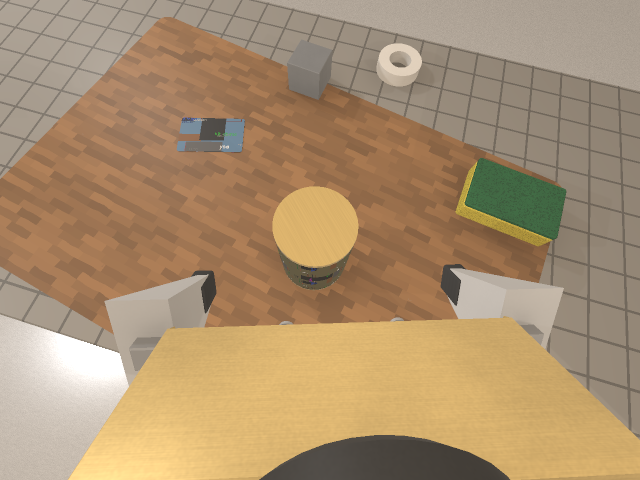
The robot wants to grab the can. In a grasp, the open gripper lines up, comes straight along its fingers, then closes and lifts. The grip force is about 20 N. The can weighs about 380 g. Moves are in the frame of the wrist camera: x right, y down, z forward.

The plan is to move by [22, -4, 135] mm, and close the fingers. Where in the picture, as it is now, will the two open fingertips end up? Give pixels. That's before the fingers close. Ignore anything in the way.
[290, 257] and [407, 254]

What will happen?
A finger hits the can on the way in.

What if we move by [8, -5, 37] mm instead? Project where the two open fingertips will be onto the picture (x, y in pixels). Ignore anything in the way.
[250, 265] and [430, 261]

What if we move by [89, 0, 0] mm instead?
[413, 282] and [633, 276]
